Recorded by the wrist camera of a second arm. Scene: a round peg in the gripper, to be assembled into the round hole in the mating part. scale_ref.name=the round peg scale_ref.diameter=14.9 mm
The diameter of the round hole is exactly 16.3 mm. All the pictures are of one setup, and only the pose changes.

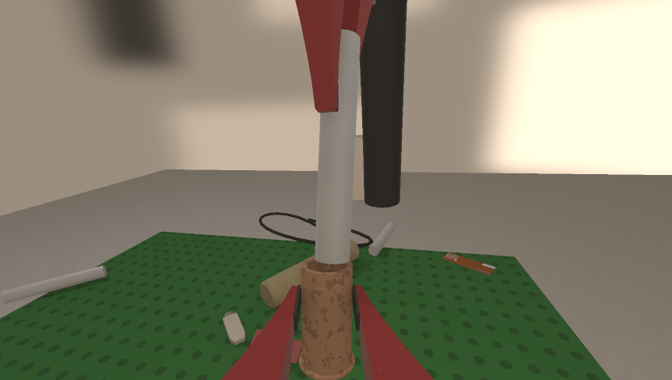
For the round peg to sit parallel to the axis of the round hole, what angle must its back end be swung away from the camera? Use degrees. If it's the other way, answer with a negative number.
-3
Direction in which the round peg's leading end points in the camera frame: [-0.04, 1.00, 0.08]

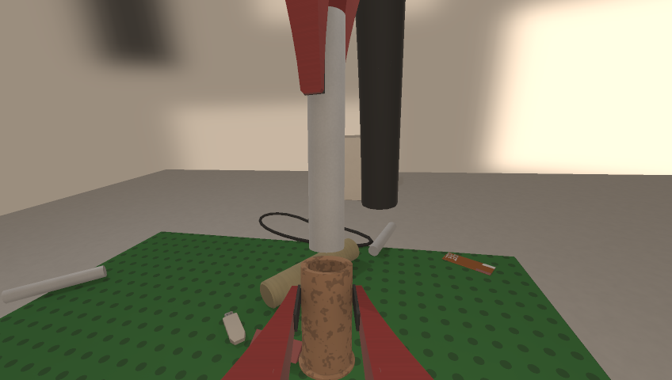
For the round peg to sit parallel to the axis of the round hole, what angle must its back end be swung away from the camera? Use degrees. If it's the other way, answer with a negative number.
0
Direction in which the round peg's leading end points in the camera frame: [0.00, 0.99, 0.14]

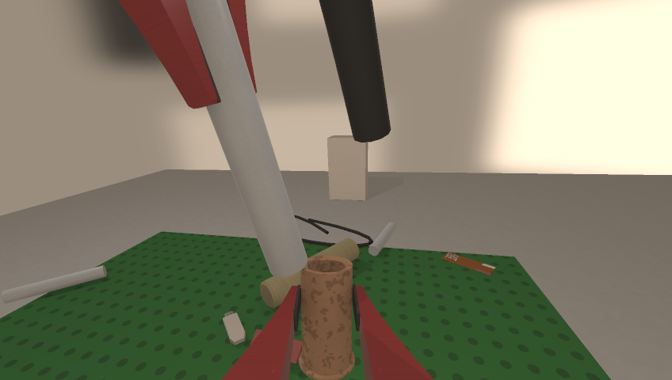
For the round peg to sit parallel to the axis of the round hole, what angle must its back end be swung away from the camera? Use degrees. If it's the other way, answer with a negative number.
14
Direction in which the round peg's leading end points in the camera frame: [0.23, 0.89, 0.39]

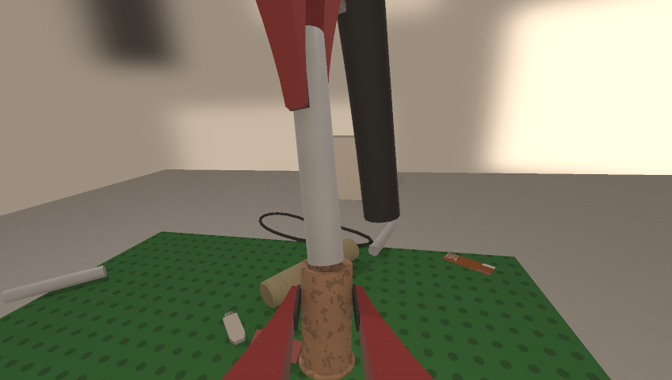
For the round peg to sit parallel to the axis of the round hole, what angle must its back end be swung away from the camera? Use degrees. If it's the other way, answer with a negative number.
-4
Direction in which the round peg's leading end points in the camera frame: [0.09, 0.99, 0.07]

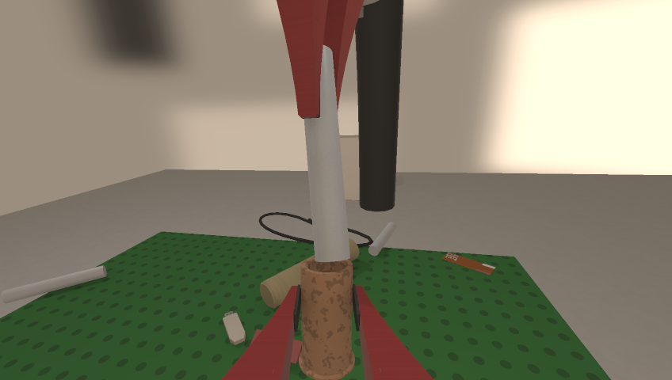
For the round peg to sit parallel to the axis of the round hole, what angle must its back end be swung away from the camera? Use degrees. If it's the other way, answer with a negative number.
-11
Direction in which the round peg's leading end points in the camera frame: [0.08, 0.99, -0.06]

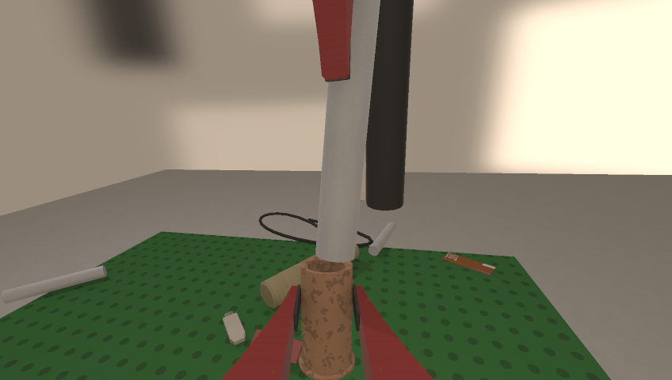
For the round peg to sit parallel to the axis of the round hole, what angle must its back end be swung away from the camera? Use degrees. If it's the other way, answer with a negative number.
2
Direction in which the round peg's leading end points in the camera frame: [-0.08, 0.98, 0.18]

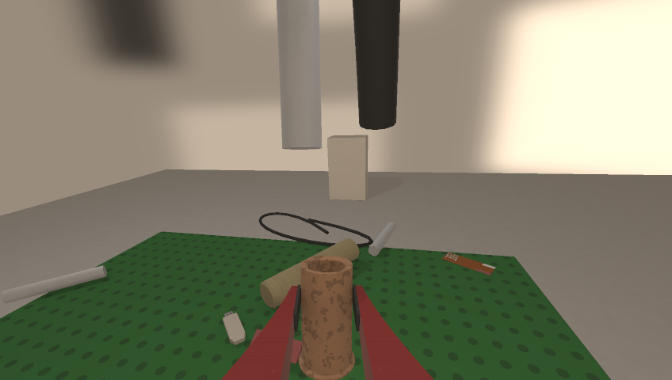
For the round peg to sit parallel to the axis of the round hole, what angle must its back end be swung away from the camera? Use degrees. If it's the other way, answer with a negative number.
0
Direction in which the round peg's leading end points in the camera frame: [0.02, 0.99, 0.14]

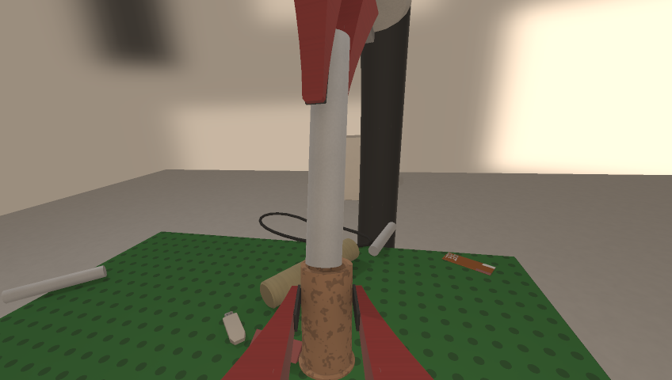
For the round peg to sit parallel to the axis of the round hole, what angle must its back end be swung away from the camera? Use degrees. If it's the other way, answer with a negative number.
-6
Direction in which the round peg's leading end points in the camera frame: [-0.03, 1.00, 0.03]
